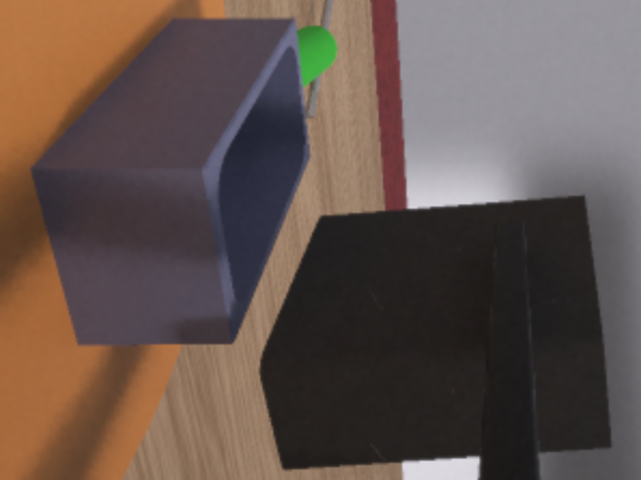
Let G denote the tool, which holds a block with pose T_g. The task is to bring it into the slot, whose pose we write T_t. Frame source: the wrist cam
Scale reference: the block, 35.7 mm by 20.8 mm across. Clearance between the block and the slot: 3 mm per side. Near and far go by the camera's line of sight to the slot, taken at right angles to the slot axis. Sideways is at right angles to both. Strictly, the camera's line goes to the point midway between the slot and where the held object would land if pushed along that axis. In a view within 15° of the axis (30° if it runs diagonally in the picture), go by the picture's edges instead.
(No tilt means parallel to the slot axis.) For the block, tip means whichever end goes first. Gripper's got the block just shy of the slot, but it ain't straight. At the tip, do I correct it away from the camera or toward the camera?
Toward
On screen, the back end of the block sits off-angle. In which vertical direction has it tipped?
Up
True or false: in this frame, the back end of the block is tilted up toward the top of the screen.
True
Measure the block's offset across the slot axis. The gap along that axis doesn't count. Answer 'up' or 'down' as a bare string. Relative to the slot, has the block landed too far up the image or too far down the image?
down
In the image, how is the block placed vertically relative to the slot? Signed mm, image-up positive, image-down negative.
-26.2 mm
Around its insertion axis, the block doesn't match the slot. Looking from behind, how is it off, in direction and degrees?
Clockwise by 4°
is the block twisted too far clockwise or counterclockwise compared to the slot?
clockwise
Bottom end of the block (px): (305, 329)
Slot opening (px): (269, 161)
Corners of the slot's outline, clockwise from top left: (294, 35), (307, 154), (238, 320), (213, 172)
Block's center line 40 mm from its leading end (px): (548, 311)
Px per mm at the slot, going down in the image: 6.1
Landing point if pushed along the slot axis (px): (260, 329)
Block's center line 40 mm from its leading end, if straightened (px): (549, 329)
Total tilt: 6°
